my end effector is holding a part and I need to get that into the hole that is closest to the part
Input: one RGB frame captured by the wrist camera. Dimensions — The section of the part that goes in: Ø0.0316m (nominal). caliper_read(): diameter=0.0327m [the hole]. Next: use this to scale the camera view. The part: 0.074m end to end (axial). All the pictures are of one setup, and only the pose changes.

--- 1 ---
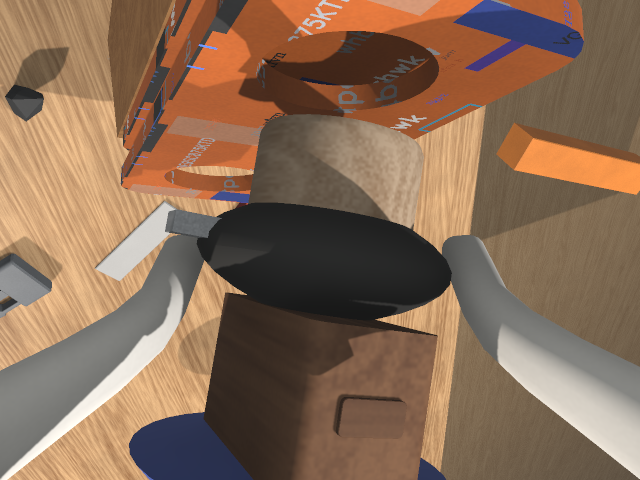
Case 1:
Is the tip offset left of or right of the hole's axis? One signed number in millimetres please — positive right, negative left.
-0.8
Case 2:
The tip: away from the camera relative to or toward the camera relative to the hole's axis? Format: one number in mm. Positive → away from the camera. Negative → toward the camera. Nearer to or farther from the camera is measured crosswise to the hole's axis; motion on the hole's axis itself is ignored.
8.0
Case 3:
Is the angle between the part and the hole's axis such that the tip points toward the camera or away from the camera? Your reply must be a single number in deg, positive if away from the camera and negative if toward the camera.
-3
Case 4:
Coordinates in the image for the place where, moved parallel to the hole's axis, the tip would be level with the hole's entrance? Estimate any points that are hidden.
(342, 94)

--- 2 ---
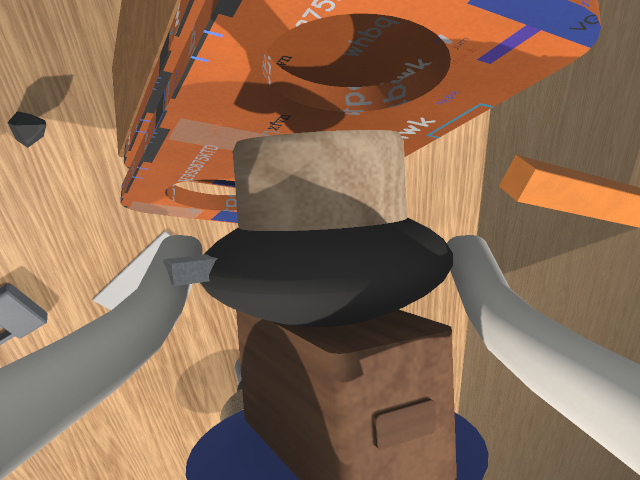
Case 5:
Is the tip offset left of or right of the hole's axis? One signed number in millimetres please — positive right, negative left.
-6.9
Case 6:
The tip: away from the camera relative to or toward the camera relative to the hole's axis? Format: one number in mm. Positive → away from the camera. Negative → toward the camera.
7.7
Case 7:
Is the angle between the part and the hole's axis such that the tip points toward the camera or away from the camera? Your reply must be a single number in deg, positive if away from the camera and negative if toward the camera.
-19
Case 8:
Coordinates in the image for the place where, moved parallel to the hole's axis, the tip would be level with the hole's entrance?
(317, 91)

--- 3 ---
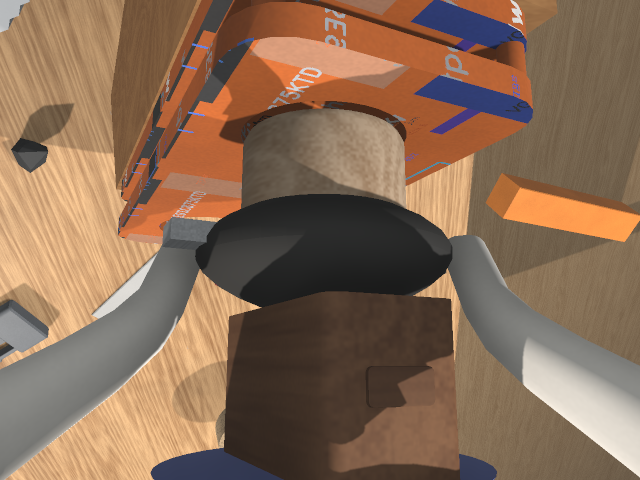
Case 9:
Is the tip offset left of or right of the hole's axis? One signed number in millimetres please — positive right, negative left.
0.0
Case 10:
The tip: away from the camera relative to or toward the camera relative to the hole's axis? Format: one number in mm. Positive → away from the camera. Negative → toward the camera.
0.0
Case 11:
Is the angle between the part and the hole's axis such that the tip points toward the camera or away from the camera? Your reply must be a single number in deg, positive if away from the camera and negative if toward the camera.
0
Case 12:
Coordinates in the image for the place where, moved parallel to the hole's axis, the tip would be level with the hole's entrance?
(323, 139)

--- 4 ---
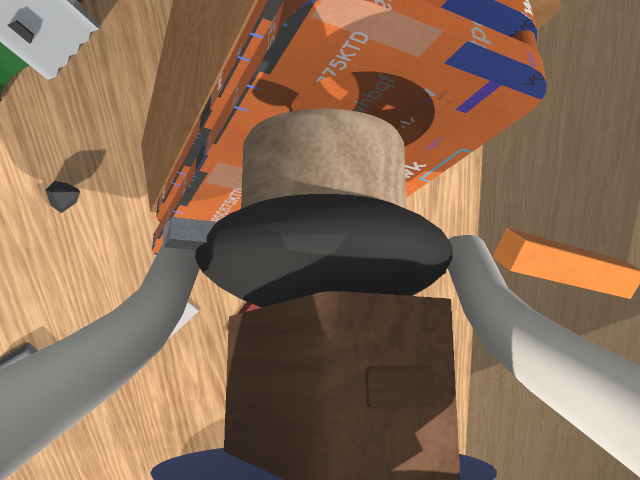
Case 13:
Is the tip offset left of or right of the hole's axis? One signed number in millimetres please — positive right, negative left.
-7.9
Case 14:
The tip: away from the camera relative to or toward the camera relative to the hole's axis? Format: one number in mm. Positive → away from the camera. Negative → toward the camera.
-10.9
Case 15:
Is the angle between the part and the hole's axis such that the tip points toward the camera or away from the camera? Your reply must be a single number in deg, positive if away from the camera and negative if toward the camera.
-9
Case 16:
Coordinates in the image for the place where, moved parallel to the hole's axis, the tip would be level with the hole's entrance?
(323, 89)
